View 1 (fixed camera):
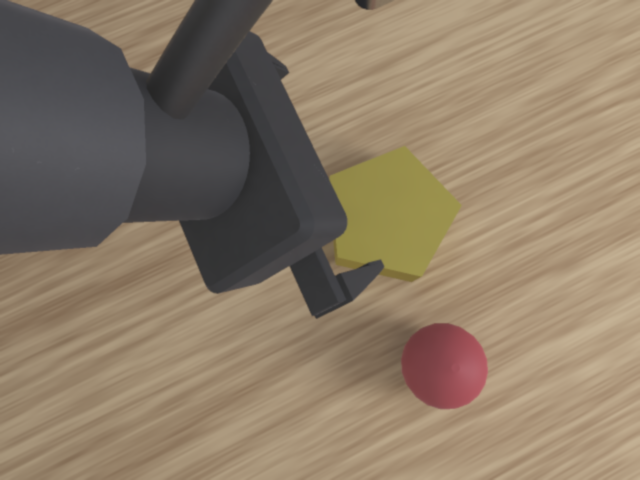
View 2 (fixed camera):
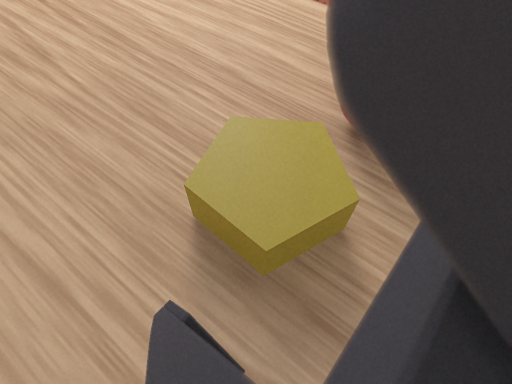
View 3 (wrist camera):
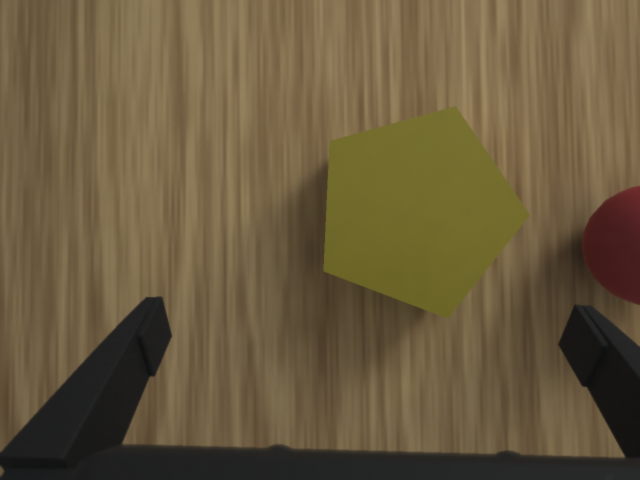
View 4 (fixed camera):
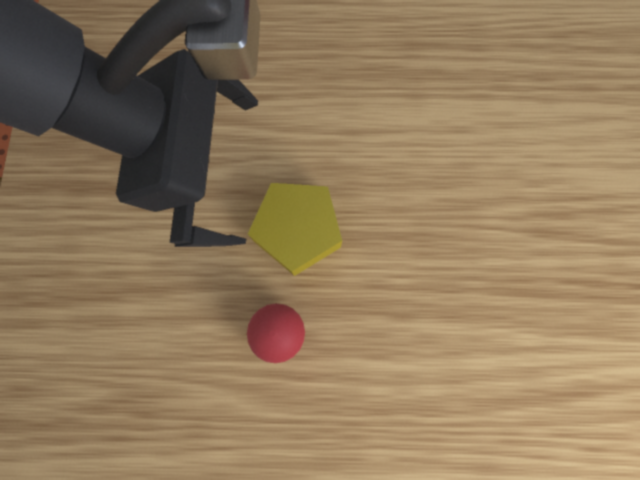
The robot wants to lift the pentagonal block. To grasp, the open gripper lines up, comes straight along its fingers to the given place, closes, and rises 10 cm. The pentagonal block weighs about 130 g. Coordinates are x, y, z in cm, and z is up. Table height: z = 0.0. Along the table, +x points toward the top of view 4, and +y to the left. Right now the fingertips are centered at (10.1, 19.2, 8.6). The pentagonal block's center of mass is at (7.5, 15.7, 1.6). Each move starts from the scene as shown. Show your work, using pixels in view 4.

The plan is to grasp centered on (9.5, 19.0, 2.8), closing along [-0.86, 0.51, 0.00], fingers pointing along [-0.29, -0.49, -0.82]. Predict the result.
Open fingertips: (227, 252) and (291, 155)
Their height above the table: 2.8 cm
Way in: clear.
The fingers overlap it by 0.3 cm from their tips.
They meet a corner or a slope.
That's too steep for friction to hold.
Answer: It slips out as the fingers close.

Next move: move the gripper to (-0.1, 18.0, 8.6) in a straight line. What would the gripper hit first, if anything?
Path of the gripper's tip: (246, 171) to (257, 303)
Height above the table: 8.6 cm to 8.6 cm
Nothing is in the way.
Answer: Nothing

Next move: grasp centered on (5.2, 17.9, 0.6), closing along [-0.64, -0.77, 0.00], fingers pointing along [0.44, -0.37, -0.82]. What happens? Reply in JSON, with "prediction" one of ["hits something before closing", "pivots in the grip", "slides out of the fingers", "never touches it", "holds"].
Open fingertips: (232, 218) and (318, 289)
Their height above the table: 0.6 cm
Way in: a finger hits the ball at (293, 317).
Answer: {"prediction": "hits something before closing"}
